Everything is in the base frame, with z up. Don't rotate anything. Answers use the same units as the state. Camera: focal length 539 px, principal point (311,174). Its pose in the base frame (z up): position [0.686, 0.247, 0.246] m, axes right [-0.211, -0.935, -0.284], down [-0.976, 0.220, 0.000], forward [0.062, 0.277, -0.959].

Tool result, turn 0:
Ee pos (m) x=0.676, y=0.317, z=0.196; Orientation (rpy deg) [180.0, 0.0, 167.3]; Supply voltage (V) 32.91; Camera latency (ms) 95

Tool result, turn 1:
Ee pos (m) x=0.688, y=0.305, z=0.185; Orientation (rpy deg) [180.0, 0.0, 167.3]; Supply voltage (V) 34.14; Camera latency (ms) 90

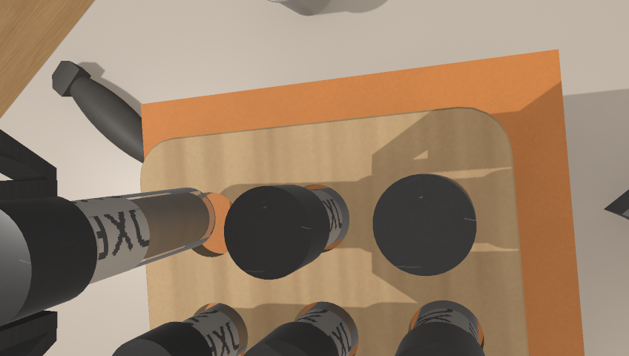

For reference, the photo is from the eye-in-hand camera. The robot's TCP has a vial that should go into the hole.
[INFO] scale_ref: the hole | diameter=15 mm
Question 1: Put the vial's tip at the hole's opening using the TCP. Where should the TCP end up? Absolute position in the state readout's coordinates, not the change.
x=0.686, y=0.305, z=0.176
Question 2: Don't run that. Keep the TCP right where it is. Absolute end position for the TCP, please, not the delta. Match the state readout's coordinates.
x=0.688, y=0.305, z=0.185
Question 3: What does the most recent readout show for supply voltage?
34.14 V
